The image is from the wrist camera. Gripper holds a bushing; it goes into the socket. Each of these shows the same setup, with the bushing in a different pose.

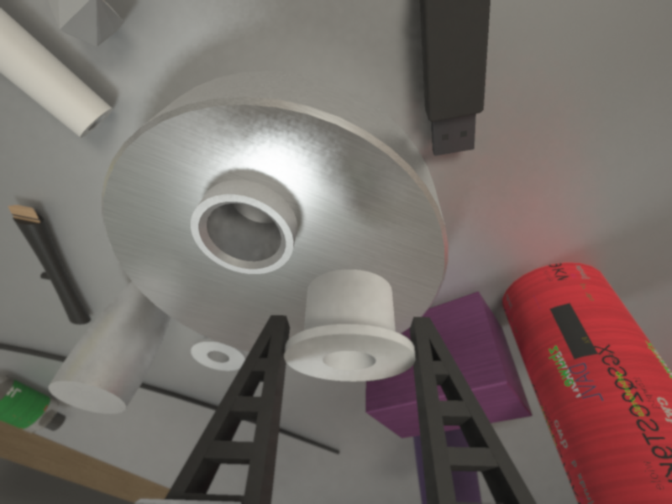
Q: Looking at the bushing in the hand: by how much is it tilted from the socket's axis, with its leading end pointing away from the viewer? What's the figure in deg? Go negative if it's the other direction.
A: -9.1
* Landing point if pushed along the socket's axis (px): [352, 244]
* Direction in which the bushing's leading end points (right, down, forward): [0.03, -0.79, 0.61]

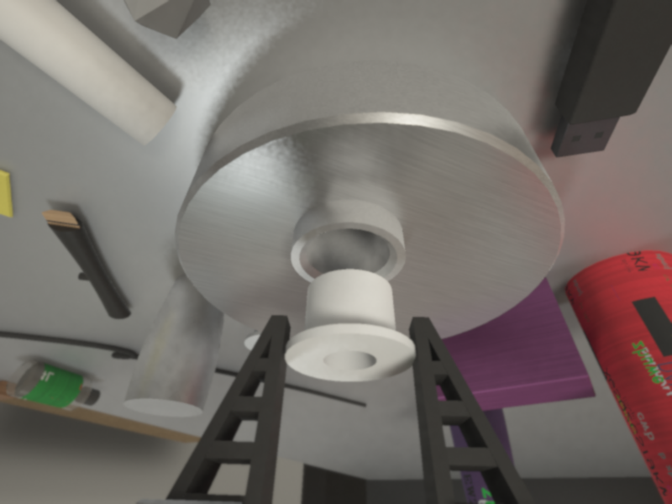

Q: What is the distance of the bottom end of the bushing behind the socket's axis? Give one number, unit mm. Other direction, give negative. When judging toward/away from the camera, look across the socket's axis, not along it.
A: 0.5

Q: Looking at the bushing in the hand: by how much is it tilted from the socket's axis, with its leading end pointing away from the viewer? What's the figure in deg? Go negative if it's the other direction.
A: 0.3
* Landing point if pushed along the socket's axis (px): [349, 262]
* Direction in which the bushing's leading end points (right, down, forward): [0.02, -0.79, 0.62]

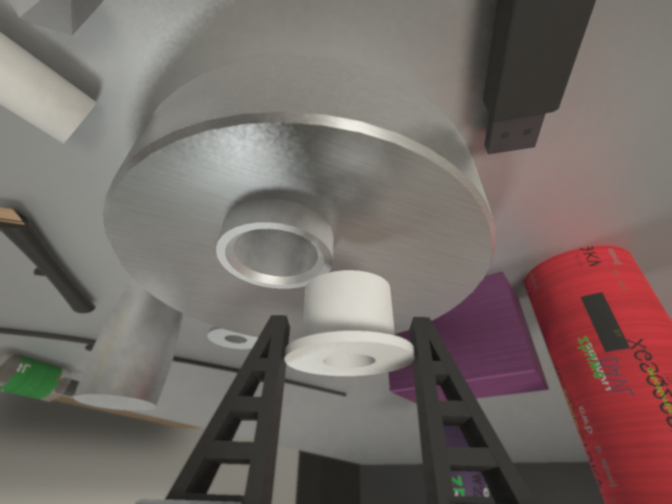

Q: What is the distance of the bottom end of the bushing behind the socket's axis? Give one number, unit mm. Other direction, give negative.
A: -2.0

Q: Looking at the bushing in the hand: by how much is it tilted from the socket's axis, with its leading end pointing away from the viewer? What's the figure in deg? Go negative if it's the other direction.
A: -3.2
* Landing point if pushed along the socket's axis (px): [347, 260]
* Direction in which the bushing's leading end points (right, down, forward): [-0.01, -0.84, 0.54]
